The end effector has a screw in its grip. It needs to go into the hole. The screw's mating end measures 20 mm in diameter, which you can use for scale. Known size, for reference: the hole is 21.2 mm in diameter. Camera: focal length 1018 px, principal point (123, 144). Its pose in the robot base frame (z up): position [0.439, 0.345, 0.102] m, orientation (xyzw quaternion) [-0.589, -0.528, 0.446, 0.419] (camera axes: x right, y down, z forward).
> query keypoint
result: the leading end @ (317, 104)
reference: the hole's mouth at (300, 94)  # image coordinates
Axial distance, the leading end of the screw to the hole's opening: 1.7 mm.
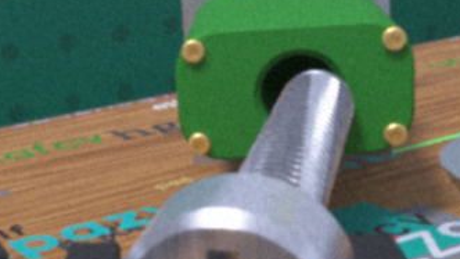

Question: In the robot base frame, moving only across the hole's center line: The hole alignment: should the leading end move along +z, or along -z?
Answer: +z
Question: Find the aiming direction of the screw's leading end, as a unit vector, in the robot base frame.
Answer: [-0.94, 0.33, 0.04]
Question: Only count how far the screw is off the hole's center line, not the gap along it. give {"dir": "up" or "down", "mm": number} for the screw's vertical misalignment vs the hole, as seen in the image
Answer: {"dir": "down", "mm": 2}
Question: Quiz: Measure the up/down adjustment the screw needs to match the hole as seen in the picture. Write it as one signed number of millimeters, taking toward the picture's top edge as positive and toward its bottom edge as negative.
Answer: +2 mm
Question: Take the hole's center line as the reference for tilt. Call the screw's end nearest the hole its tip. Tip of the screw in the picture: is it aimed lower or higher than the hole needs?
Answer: higher
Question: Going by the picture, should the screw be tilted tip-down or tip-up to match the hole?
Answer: tip-down
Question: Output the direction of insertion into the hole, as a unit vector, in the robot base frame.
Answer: [-0.99, 0.17, 0.00]
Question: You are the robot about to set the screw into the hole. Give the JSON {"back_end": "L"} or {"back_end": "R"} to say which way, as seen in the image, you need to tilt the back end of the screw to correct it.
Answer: {"back_end": "R"}
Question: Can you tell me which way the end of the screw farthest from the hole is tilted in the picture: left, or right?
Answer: Left
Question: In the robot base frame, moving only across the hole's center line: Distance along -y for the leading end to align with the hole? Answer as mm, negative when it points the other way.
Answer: 4
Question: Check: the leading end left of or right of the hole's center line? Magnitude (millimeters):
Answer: right, 5 mm
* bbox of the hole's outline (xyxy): [260, 56, 339, 132]
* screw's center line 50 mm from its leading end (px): (292, 164)
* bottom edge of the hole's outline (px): (298, 132)
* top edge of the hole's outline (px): (301, 56)
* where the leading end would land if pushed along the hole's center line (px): (316, 103)
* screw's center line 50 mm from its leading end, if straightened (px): (330, 154)
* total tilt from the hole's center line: 9.9°
